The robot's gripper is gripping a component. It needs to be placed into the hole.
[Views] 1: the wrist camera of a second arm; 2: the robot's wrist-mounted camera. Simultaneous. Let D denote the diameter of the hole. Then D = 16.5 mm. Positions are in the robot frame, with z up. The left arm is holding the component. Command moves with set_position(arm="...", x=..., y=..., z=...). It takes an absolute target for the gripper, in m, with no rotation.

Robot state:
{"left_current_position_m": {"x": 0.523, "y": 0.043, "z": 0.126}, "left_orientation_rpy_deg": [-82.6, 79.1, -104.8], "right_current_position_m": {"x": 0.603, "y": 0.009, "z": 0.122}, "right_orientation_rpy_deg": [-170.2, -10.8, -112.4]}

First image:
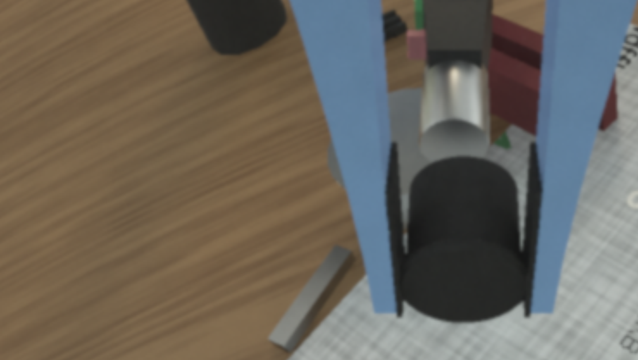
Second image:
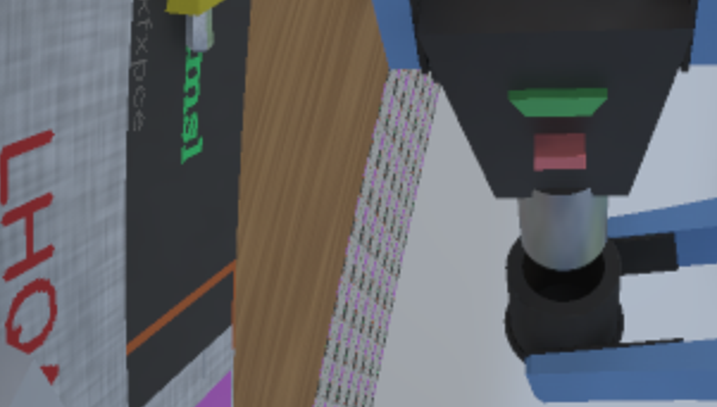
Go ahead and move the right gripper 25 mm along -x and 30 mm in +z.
set_position(arm="right", x=0.578, y=0.009, z=0.152)
